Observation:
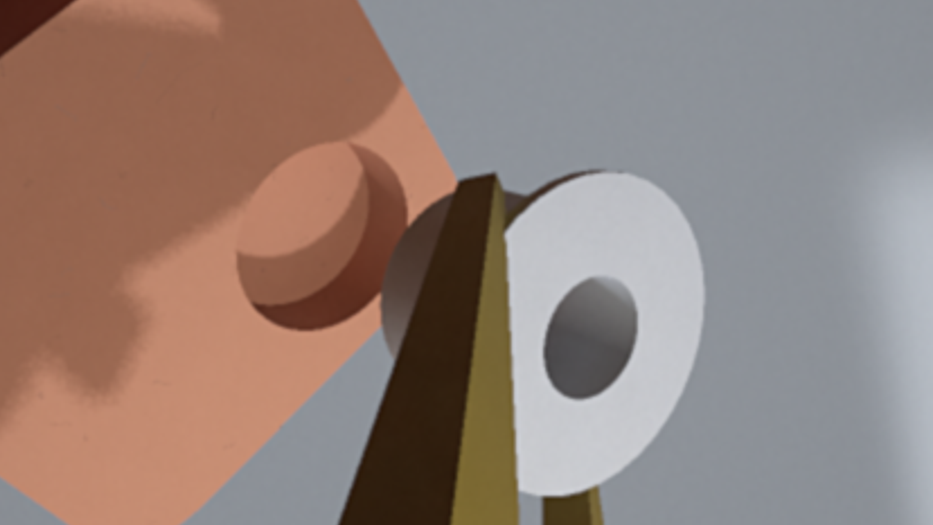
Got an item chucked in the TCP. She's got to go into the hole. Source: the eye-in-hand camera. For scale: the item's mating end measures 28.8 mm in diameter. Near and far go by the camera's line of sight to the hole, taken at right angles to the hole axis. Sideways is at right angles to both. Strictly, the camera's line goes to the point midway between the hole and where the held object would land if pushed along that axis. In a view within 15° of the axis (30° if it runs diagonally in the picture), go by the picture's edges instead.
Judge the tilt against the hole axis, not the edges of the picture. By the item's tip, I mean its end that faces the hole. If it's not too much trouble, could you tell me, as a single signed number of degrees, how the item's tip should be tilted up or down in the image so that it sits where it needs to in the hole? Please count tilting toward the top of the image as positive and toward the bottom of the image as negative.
+5°

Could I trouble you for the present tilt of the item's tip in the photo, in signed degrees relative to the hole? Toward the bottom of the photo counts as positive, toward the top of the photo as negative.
+5°

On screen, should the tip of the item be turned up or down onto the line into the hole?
up

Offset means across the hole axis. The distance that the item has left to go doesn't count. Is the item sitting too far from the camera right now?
Yes

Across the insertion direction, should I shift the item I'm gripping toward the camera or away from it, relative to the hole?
I should shift it toward the camera.

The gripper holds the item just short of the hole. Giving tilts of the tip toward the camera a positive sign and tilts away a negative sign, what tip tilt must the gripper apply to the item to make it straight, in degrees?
+8°

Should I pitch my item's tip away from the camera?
No.

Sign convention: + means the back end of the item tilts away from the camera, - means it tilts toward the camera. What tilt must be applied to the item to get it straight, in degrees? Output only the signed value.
+8

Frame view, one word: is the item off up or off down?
up

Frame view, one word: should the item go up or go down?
down

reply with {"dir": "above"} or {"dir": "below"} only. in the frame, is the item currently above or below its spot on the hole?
{"dir": "above"}
